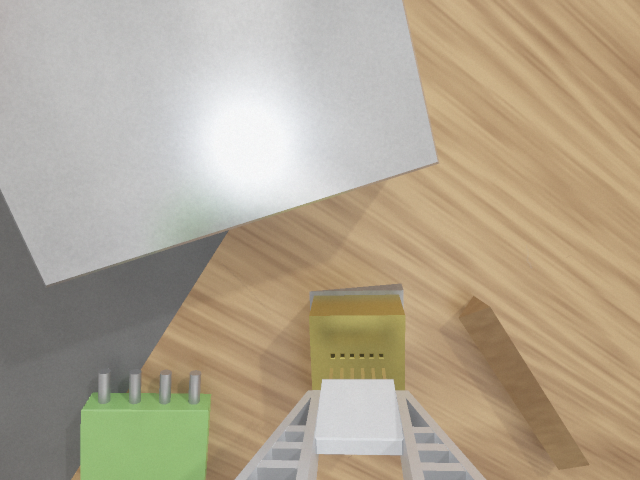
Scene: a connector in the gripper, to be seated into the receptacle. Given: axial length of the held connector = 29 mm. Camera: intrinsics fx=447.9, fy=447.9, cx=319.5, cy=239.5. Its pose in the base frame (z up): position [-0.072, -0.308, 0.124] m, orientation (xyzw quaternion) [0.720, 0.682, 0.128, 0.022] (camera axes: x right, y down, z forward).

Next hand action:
It's lined up and straight, so slide it straight in.
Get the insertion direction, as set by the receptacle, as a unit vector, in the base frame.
[0.00, 0.22, -0.97]
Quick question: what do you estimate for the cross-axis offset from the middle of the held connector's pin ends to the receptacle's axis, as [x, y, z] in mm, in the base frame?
[-0.1, 0.0, 0.0]
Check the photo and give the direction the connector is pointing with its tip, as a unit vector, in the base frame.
[0.00, 0.22, -0.97]
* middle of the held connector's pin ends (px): (357, 369)
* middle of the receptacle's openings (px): (356, 356)
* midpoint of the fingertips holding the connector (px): (358, 406)
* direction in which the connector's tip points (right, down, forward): [0.07, -0.22, 0.97]
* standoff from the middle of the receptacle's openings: 6.9 mm
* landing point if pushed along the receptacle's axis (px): (357, 356)
